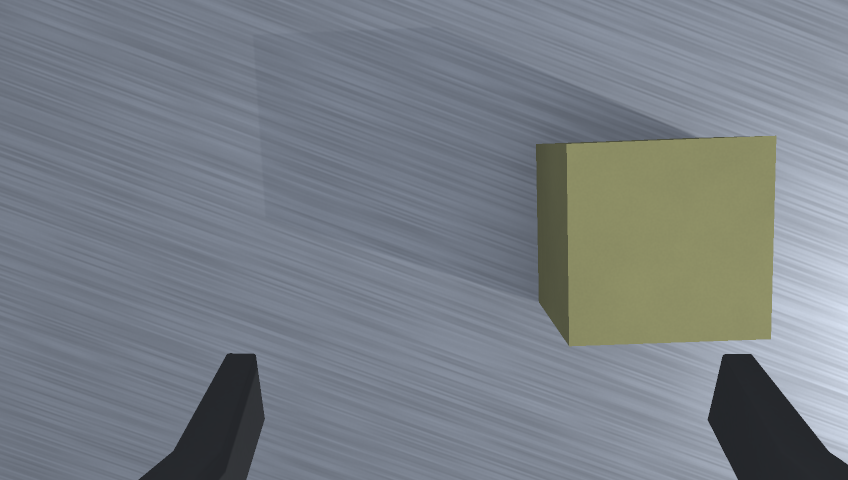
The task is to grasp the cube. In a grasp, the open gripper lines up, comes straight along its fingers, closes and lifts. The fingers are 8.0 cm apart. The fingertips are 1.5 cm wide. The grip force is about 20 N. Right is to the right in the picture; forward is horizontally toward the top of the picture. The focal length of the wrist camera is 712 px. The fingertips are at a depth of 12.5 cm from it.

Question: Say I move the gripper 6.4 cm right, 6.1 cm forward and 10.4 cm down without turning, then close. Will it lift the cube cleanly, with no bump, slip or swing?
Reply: No

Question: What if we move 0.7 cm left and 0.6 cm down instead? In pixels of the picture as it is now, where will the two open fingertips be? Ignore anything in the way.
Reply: [230, 376] and [662, 376]
